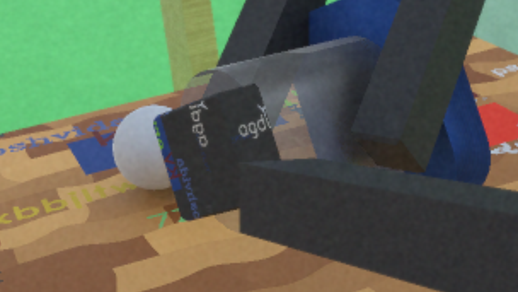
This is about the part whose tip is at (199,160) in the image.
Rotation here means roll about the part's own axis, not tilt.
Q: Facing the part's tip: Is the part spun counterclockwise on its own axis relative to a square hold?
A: Yes
